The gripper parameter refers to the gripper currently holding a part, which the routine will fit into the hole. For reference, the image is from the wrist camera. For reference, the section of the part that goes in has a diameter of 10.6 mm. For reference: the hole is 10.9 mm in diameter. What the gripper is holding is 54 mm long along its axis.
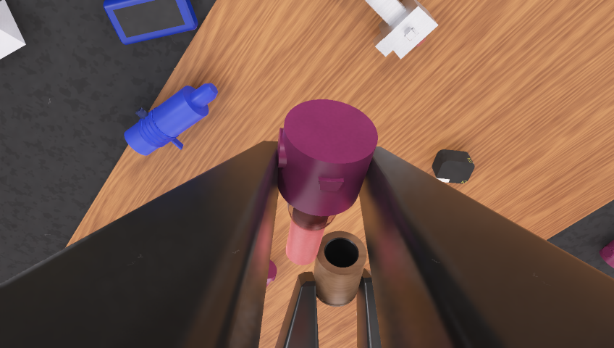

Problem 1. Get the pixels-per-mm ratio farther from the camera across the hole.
2.6
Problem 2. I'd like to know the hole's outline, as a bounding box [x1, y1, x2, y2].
[325, 238, 357, 266]
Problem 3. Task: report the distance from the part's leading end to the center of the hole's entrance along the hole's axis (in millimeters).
0.7 mm
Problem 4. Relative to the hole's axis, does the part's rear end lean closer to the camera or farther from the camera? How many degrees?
Farther, 1°
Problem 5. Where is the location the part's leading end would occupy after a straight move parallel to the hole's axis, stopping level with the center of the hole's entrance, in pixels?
(301, 252)
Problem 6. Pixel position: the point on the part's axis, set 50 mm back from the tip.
(328, 142)
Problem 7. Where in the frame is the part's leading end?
(301, 251)
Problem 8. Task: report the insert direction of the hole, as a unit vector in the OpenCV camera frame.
[-0.04, 0.68, 0.73]
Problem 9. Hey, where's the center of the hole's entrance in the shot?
(341, 252)
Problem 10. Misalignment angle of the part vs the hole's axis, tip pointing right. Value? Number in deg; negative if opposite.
-6
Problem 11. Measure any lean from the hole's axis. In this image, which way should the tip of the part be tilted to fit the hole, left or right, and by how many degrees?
Right, 6 degrees
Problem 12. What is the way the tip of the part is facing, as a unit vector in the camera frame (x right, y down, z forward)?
[-0.14, 0.67, 0.73]
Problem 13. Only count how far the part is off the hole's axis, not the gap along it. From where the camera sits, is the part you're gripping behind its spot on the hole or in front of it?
In front
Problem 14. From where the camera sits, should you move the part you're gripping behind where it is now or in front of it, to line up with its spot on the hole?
Behind
